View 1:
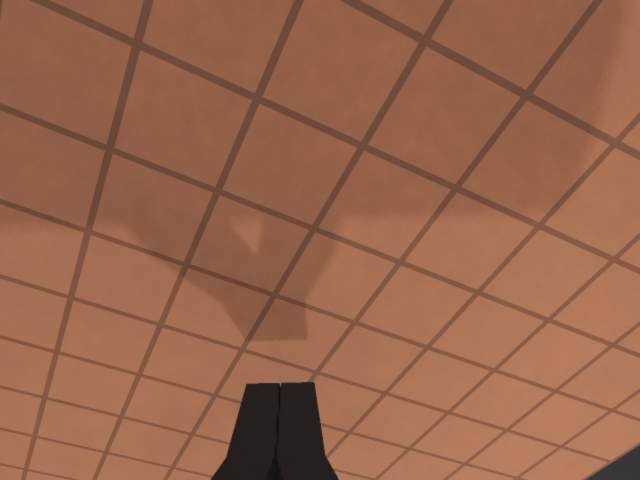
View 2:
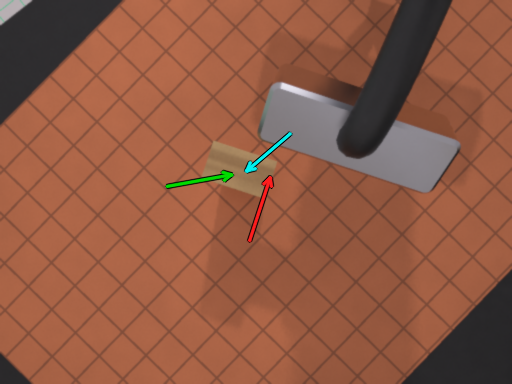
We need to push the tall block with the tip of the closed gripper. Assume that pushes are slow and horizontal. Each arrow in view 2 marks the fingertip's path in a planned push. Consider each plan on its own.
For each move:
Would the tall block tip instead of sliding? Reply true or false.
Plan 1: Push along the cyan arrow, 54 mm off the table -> true
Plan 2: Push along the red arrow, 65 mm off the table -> true
